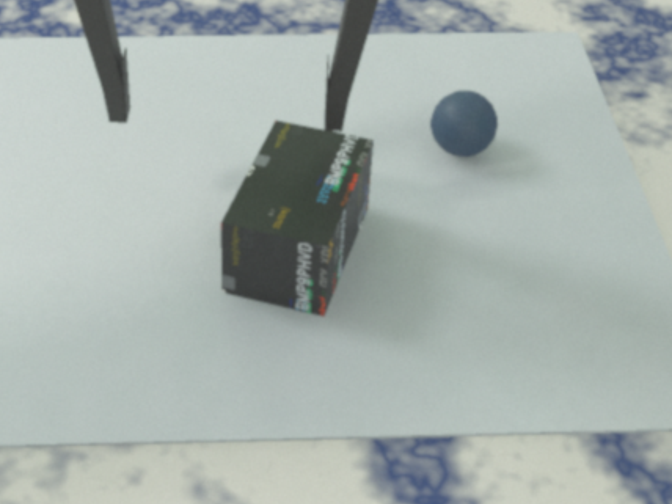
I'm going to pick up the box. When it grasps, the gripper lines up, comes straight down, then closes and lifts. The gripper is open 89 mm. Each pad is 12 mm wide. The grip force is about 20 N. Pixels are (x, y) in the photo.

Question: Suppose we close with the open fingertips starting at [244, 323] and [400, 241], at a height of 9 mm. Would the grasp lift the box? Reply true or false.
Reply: false
